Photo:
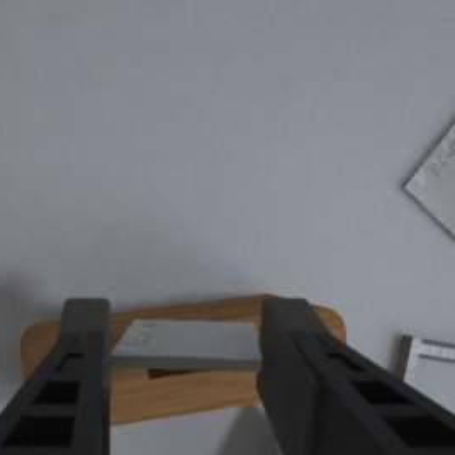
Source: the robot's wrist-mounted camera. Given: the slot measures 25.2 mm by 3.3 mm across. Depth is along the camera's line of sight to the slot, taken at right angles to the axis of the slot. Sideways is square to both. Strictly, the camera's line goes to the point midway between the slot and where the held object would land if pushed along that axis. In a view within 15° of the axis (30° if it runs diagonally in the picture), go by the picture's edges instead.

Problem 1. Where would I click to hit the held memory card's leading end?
[193, 325]
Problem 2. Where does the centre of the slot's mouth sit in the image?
[205, 363]
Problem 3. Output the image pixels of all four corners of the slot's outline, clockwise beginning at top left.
[147, 364], [259, 348], [261, 363], [148, 379]
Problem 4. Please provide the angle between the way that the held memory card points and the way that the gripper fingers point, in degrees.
14
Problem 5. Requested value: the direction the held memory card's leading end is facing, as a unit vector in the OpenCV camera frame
[0.15, -0.14, 0.98]
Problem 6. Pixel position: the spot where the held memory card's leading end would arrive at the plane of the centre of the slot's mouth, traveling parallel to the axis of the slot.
[184, 321]
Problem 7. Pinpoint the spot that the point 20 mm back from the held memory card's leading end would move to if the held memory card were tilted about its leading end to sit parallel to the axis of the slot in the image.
[228, 342]
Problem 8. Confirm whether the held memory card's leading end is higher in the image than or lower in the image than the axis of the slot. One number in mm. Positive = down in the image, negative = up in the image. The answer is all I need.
-6
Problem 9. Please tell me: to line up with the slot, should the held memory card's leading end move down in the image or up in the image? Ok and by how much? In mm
6 mm down
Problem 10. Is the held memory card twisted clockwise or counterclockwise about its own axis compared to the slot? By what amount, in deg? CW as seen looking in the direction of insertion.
6 degrees clockwise
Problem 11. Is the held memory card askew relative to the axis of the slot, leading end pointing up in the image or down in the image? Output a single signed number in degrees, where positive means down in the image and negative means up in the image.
-12
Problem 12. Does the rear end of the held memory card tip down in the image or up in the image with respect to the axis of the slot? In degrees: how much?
12 degrees down
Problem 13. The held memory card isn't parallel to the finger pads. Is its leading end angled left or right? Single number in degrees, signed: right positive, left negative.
9
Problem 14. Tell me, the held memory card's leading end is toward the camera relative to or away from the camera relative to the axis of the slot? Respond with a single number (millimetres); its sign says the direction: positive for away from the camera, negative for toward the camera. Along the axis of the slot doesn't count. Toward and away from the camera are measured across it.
-9
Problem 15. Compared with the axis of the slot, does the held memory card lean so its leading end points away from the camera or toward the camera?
away
